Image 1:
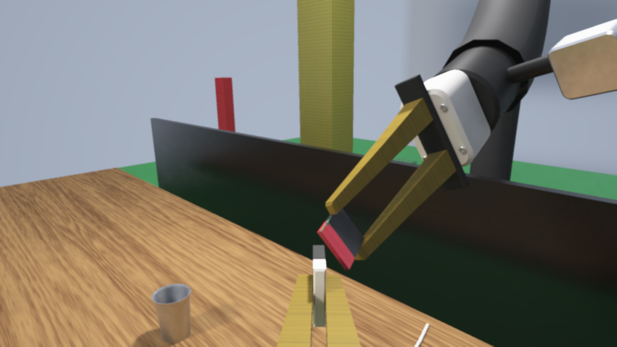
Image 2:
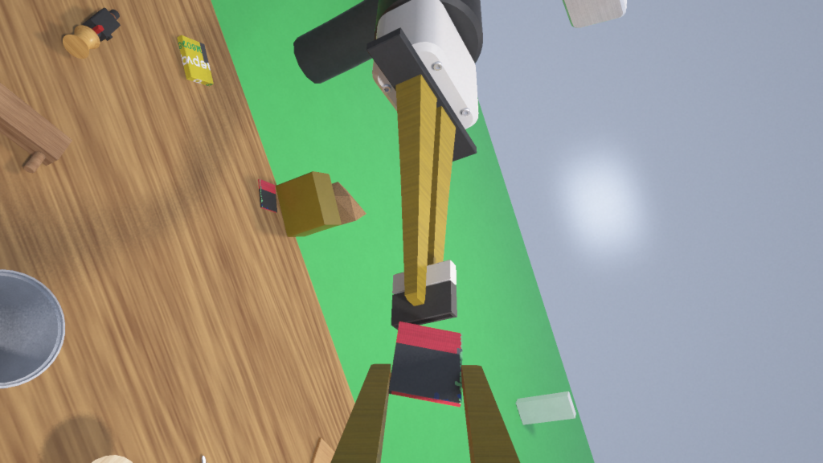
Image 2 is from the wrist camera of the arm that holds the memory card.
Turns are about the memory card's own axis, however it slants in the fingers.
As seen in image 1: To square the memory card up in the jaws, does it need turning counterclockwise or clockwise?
Clockwise
